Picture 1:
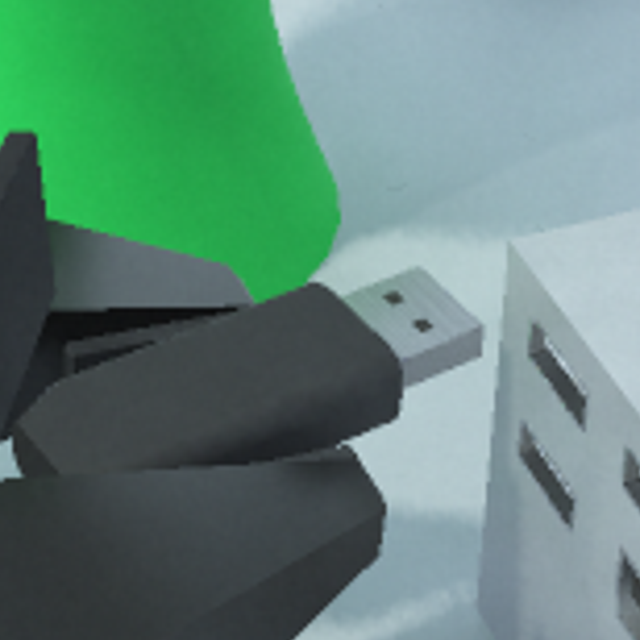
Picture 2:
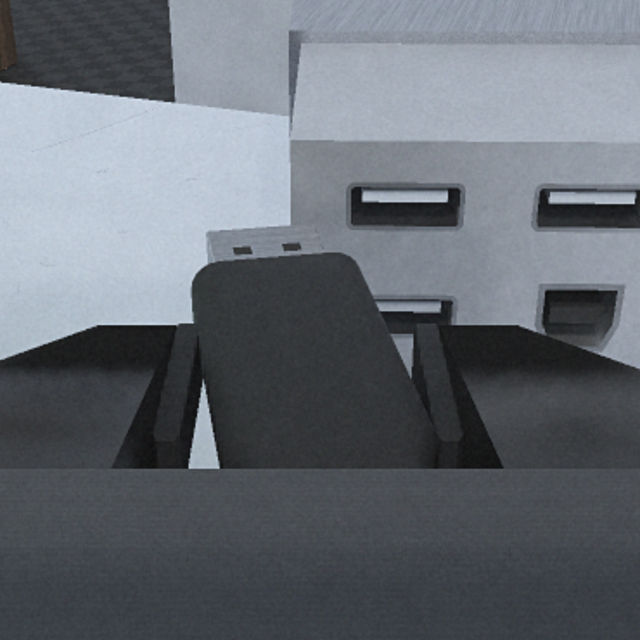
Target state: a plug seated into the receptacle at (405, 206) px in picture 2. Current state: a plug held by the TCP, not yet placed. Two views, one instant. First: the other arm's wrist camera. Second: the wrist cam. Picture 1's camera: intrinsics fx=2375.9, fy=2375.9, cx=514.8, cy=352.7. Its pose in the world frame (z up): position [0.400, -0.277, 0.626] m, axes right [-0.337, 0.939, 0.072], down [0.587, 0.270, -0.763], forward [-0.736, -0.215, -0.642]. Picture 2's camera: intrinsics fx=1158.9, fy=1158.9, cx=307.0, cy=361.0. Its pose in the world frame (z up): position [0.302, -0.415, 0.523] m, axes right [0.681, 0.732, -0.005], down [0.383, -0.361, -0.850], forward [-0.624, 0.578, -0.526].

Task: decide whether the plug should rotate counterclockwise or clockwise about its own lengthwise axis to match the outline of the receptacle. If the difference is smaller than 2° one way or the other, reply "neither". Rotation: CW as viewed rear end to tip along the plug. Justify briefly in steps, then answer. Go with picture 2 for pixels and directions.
Across its tip, its midline runs from (206,249) to (313,240)
Matched to the receptacle, that would run from (206,249) to (313,240)
So it's rolled about 0°
=> neither

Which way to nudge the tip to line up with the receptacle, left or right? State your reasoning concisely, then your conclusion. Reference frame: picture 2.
Tip at (260,244), receptacle at (405,206)
Gap along the axis ≈ 4.5 mm
Pushed straight in, it lands at (262,227)
Its miss has a component of 141.6 px left
Scale that way ≈ 8.78 px/mm
Offset = 141.6 / 8.78 = 16.1 mm
=> right

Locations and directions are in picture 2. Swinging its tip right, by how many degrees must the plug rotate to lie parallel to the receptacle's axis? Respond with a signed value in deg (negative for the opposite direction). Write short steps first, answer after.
Tip at (260,244)
30 mm back along its center line: (306,388)
If it were straight, that would be at (238,392)
The difference has a component of 66.8 px right
At about 11.16 px/mm, that's 66.8 / 11.16 = 6.0 mm
Its rear end leans asin(6.0 / 30) = 12° that way, so its tip points left
=> 12

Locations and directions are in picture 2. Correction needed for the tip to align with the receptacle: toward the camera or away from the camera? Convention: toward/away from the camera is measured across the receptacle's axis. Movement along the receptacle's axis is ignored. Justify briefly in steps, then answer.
Picture 2: tip at (260,244), receptacle at (405,206)
Picture 1: tip at (451,310), receptacle at (557,373)
Let g be the gap along the axis, d the offset away from picture 2's camera, and s the offset to the right in picture 2
s ≈ -16.1 mm
In picture 2 it looks 2.4 mm out along the axis: 0.41 g + 0.9 d + 0.13 s = 2.4
In picture 1 it looks 9.3 mm out along the axis: 0.92 g + 0.28 d - 0.27 s = 9.3
Solving: g = 4.5 mm, d = 2.9 mm
=> toward
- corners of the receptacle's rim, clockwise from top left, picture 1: (533,319), (587,393), (582,428), (529,355)
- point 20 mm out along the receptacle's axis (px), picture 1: (377,420)
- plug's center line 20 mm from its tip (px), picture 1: (292,375)
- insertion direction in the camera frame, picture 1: [0.90, -0.23, 0.37]
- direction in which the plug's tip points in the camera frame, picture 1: [0.80, -0.34, 0.50]
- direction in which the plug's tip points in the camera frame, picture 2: [-0.17, -0.51, 0.84]
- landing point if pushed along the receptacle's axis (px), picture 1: (488,301)

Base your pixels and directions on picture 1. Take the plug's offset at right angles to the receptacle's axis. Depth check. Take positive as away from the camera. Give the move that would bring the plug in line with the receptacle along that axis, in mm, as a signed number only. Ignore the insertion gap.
-13.6

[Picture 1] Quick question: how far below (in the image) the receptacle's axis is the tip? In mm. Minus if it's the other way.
-9.1

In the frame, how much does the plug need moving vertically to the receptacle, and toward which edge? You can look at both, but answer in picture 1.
9.1 mm, toward the bottom edge
